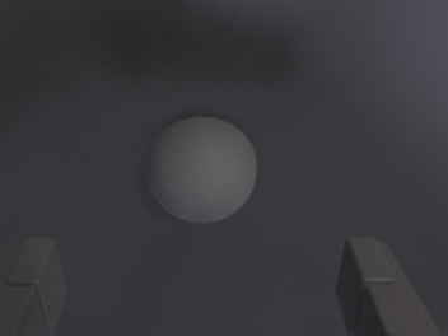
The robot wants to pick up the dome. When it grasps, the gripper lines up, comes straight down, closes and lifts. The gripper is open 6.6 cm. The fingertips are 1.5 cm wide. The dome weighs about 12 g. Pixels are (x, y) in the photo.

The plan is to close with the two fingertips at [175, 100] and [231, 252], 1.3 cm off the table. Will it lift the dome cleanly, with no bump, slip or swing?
No.
